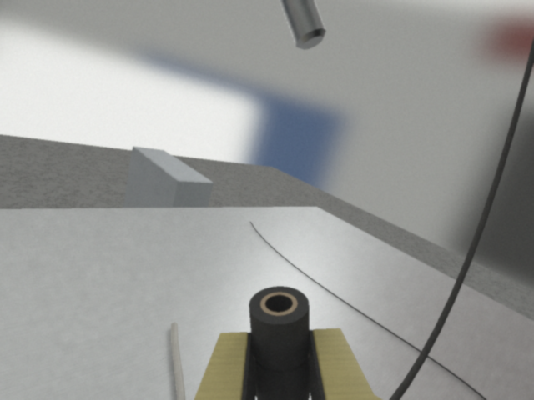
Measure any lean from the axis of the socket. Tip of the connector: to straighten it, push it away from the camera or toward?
Away
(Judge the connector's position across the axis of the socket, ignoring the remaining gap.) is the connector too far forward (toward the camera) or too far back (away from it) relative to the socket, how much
too far back, 1.1 mm
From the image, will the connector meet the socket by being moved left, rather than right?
Yes
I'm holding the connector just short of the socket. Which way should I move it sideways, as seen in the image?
Left.
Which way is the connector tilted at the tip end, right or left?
Right
